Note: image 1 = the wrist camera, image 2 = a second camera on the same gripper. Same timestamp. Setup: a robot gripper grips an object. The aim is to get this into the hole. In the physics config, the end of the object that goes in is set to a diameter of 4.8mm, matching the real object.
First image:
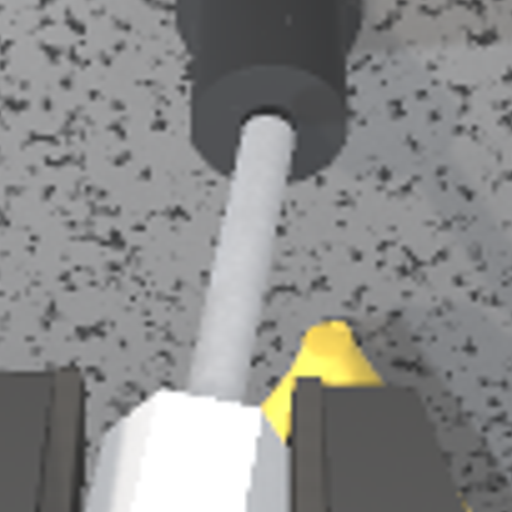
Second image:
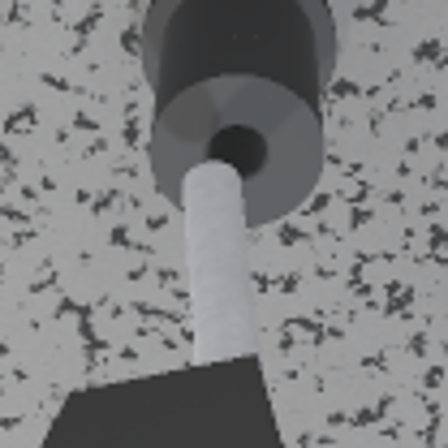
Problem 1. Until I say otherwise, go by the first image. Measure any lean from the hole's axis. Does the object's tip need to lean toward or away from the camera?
It needs to lean away from the camera.

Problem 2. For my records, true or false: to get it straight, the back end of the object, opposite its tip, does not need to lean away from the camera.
True

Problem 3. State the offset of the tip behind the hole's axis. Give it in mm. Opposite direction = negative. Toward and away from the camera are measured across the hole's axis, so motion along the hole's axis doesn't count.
-2.2

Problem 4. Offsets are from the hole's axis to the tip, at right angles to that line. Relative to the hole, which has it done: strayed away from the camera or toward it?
toward

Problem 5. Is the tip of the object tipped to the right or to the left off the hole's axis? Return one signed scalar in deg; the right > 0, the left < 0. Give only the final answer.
8

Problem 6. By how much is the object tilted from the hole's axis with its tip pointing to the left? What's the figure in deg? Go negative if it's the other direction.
-8

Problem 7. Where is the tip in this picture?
[268, 135]

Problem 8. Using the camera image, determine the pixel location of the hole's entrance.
[269, 128]

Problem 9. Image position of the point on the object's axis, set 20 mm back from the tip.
[235, 297]

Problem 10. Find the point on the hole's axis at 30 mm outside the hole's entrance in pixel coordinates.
[269, 365]

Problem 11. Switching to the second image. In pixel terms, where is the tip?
[211, 184]

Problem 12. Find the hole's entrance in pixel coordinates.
[237, 153]

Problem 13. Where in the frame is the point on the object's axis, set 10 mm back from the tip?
[220, 274]

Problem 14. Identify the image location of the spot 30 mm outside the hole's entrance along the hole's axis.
[232, 414]

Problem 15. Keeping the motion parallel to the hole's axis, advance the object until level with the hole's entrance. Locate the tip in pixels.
[212, 160]

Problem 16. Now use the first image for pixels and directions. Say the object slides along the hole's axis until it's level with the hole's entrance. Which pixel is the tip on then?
[268, 110]

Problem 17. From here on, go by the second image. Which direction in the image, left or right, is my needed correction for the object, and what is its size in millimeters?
Right, 2.1 mm

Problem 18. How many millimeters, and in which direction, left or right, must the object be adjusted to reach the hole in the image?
2.1 mm, right
